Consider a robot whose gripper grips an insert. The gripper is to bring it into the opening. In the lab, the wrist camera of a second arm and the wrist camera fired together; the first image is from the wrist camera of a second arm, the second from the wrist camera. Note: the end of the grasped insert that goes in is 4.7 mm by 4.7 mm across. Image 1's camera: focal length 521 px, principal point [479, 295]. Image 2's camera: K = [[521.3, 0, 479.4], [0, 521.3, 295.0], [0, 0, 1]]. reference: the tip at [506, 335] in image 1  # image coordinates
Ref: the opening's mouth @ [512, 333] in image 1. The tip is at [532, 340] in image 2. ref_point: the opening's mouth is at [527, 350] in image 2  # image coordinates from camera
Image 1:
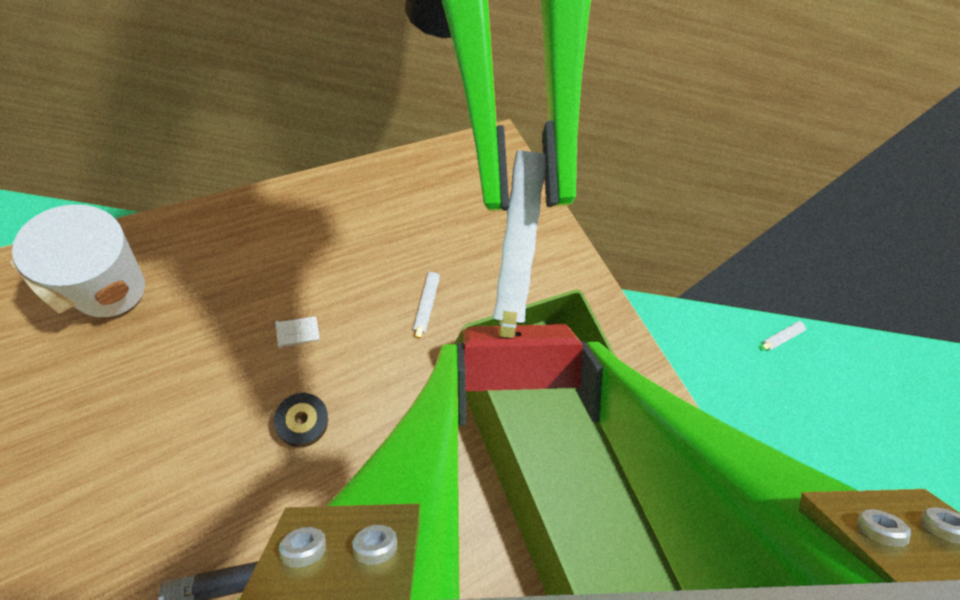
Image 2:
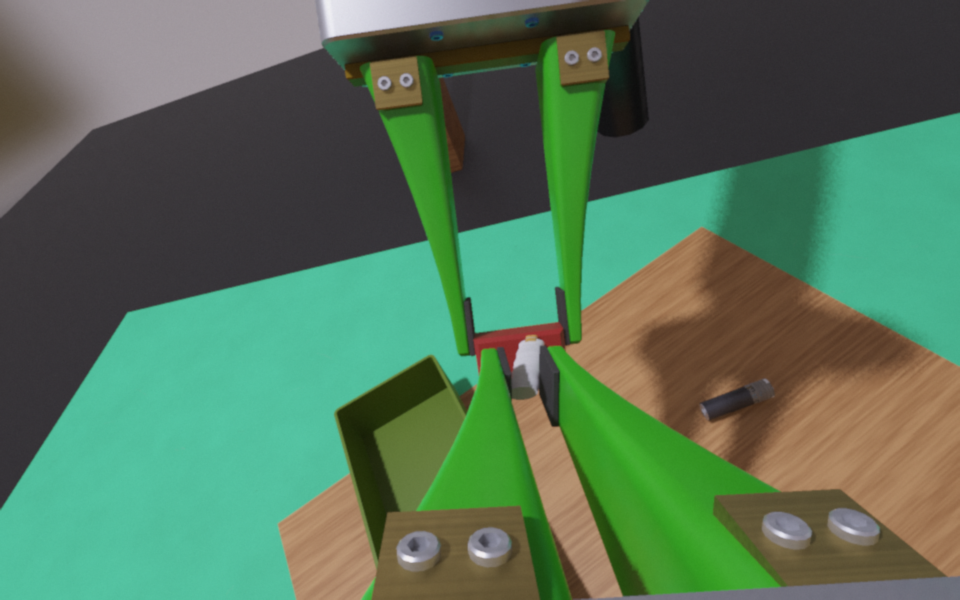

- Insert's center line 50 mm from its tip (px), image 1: [529, 169]
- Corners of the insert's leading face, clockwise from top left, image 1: [498, 332], [512, 334], [514, 338], [499, 336]
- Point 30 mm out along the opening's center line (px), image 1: [514, 238]
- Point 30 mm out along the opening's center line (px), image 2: [532, 370]
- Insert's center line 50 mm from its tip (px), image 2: [523, 387]
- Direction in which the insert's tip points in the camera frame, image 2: [0.15, -0.20, 0.97]
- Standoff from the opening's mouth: 0.8 mm
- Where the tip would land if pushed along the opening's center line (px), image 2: [532, 340]
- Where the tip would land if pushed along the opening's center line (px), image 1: [506, 337]
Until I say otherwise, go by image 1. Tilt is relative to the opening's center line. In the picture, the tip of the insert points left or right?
left
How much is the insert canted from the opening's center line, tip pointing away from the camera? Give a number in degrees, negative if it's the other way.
-4
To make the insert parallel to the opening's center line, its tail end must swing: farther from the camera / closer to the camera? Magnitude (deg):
Closer, 4°
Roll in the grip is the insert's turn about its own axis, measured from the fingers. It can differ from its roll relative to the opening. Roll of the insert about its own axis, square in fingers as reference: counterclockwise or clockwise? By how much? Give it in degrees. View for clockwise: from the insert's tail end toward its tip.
Counterclockwise, 7°
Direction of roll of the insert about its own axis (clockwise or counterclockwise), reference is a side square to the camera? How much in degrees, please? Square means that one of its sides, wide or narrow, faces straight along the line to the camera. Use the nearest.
Hard to tell from this view: somewhere between 11° clockwise and 20° counterclockwise. I'd look again from closer, or from another side.
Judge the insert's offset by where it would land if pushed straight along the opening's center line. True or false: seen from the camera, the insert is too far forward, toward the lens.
True
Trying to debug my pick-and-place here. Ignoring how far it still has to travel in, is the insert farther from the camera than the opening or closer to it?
Closer
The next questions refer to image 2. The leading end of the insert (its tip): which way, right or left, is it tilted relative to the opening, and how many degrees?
Right, 7°
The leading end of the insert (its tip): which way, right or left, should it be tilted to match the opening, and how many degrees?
Left, 7°
